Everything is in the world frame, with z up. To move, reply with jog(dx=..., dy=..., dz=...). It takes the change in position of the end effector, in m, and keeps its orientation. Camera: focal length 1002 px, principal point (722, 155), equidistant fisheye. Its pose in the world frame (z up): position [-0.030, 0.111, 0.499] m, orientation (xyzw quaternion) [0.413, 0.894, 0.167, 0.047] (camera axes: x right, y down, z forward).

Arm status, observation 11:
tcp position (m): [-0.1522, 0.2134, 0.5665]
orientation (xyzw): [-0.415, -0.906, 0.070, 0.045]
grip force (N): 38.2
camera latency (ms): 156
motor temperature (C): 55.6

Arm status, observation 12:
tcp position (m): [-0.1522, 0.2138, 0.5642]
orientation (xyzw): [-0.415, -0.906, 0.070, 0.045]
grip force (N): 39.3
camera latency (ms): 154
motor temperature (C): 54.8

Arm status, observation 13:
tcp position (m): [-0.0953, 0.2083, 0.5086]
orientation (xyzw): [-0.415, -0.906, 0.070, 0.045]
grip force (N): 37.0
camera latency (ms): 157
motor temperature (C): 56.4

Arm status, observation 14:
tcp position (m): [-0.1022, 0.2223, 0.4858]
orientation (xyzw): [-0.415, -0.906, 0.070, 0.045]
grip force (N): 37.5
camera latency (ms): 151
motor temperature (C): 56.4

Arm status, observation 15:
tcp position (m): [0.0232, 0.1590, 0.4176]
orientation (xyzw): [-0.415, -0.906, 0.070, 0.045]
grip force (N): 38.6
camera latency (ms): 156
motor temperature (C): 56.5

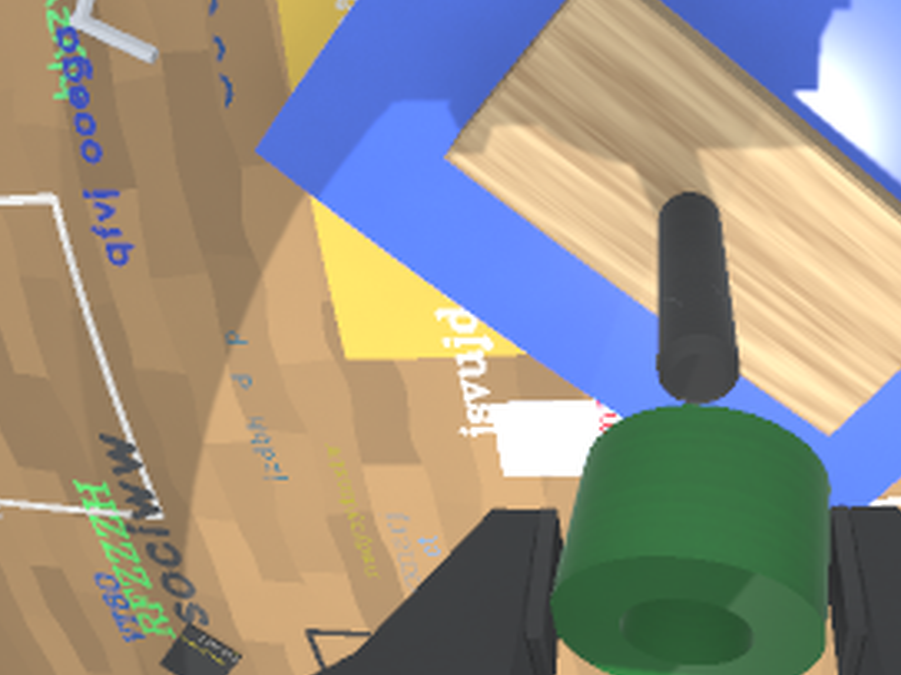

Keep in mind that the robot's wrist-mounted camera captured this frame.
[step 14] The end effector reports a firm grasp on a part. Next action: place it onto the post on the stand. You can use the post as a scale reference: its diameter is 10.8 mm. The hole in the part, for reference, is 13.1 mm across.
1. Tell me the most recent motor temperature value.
56.5 C
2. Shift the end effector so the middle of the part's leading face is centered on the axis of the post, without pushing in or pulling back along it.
jog(dx=-0.0007, dy=-0.0007, dz=0.0000)
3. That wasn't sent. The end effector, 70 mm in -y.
jog(dx=0.0000, dy=-0.0700, dz=0.0000)
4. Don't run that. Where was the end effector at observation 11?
[-0.1522, 0.2134, 0.5665]
